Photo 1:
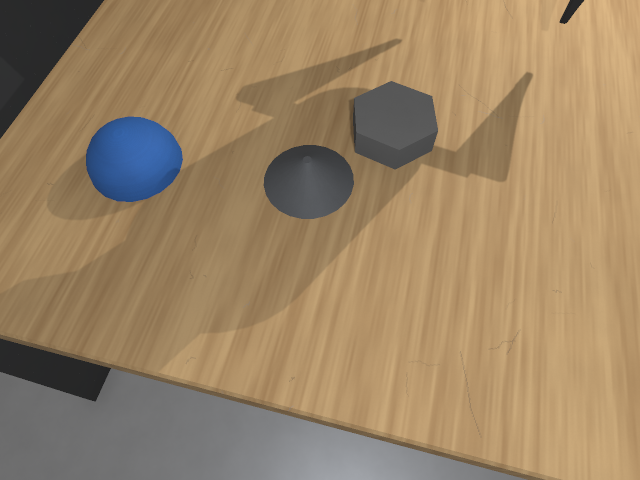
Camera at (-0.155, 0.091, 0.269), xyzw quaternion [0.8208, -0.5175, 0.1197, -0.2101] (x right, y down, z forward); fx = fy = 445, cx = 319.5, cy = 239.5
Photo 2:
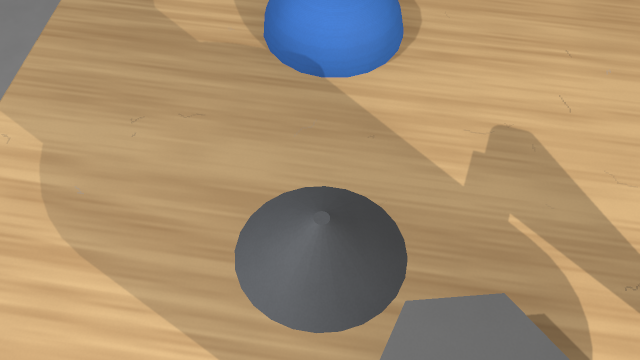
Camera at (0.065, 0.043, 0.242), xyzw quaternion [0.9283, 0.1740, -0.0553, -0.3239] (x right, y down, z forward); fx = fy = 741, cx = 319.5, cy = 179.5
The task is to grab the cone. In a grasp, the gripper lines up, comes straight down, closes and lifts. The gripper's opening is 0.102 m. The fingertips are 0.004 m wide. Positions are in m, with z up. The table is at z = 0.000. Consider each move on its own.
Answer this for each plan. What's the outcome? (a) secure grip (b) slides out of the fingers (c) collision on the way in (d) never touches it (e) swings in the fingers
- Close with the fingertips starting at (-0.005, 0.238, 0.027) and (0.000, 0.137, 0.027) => d
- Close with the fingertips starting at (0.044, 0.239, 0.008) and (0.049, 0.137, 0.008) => c
